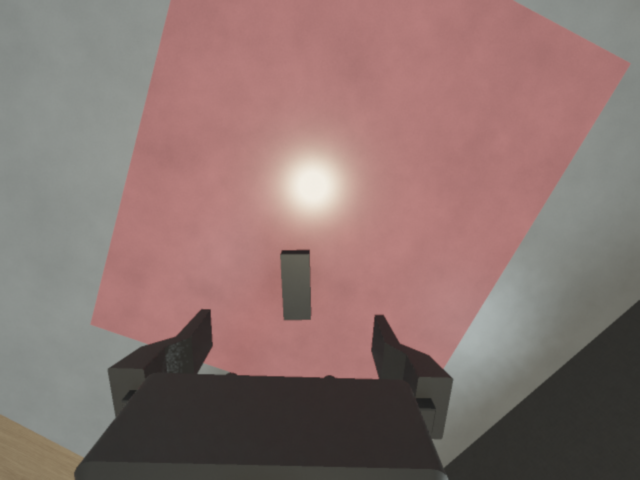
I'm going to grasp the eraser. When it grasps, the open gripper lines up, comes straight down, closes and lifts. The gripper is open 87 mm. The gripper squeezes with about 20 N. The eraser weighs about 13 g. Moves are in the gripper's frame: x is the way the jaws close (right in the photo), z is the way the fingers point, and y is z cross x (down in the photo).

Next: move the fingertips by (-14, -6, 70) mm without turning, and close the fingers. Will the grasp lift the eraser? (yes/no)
no

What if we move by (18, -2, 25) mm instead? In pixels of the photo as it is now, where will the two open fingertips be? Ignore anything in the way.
(255, 303) and (395, 307)

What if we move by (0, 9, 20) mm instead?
(223, 324) and (365, 328)

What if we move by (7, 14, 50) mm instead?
(246, 307) and (368, 311)

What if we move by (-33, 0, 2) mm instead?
(152, 324) and (312, 329)
